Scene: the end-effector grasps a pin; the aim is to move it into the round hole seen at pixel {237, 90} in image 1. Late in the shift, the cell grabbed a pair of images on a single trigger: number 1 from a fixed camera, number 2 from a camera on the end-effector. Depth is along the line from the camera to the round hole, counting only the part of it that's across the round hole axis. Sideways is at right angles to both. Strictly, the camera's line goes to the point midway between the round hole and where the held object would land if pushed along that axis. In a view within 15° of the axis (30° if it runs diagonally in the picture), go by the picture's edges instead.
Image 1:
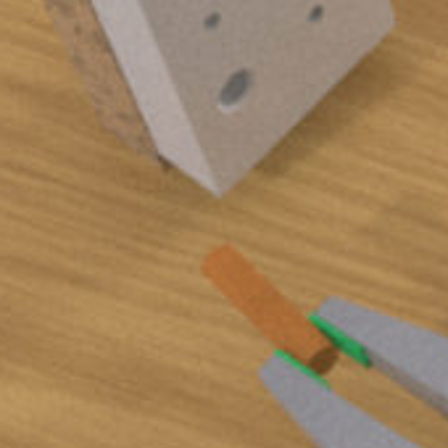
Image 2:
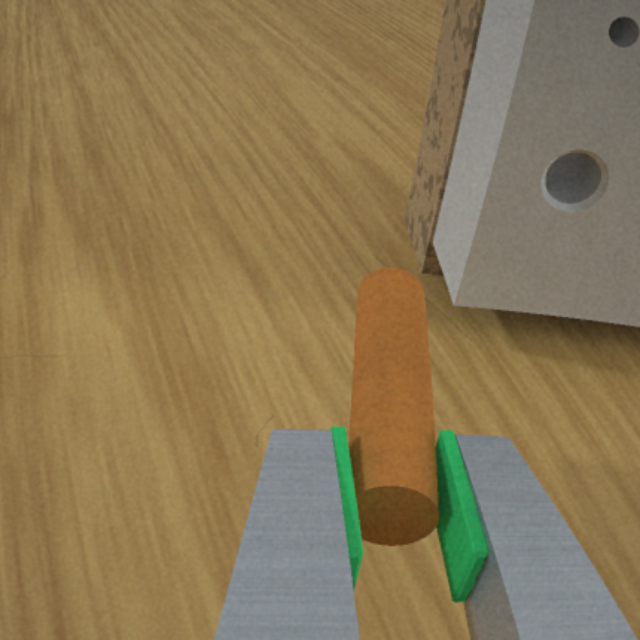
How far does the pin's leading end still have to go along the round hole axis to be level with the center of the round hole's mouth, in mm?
23 mm
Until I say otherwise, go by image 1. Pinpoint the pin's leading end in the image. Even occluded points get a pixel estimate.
(218, 260)
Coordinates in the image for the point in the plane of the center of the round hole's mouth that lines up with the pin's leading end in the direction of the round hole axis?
(151, 211)
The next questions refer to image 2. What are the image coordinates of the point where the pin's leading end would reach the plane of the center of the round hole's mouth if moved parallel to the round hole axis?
(371, 215)
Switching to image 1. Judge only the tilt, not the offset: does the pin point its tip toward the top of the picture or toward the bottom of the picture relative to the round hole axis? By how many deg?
7 degrees up
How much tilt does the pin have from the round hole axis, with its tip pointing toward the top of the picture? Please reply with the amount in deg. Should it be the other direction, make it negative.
+7
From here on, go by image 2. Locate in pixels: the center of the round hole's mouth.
(575, 181)
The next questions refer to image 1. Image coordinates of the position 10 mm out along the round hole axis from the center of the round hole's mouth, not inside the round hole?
(265, 111)
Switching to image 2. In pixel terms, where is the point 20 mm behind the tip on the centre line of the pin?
(392, 379)
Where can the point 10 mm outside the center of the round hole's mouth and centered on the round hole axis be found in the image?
(595, 210)
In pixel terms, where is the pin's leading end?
(390, 296)
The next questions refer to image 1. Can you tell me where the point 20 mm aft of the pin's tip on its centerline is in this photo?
(265, 307)
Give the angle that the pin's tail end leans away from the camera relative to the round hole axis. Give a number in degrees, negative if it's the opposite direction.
-7
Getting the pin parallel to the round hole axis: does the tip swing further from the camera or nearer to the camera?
Nearer
